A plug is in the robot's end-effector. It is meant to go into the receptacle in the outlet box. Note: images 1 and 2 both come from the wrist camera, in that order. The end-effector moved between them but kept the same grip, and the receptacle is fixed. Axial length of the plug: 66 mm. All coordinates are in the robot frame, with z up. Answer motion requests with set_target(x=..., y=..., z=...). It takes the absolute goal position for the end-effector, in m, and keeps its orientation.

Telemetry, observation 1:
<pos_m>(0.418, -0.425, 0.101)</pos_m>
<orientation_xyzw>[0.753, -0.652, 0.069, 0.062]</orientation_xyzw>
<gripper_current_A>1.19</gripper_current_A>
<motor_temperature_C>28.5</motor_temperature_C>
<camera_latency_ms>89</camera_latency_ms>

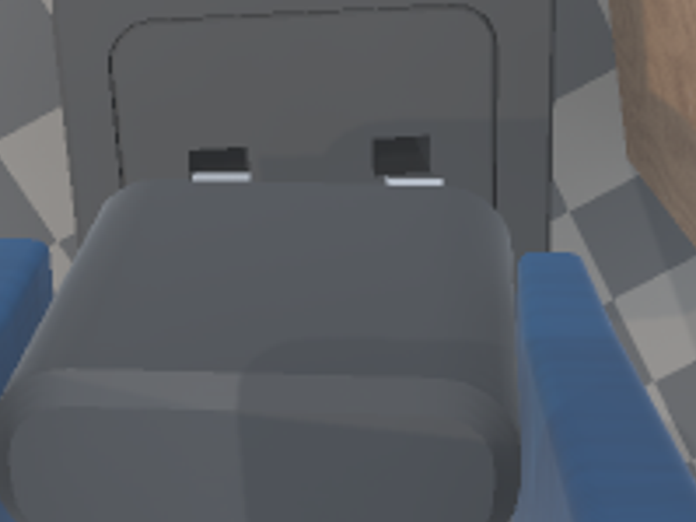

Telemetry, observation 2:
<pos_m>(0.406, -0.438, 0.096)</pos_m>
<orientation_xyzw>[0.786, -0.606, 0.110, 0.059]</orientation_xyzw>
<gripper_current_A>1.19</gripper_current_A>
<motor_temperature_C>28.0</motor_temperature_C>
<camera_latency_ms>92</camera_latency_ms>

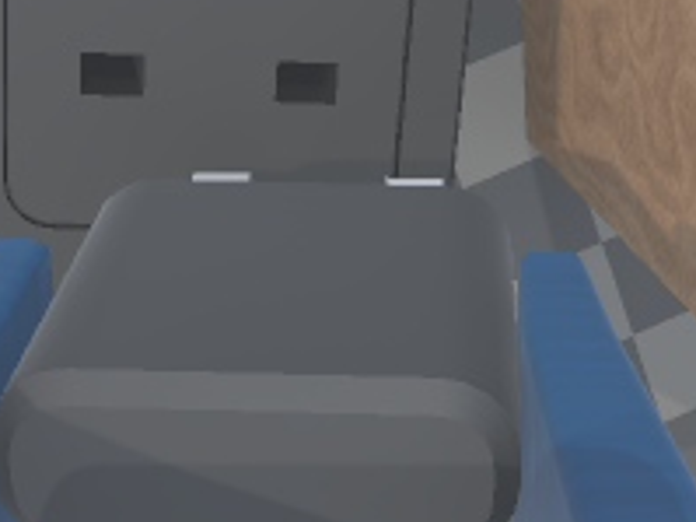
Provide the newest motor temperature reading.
28.0 C

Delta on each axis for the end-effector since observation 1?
(-0.012, -0.013, -0.005)

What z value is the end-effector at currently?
0.096
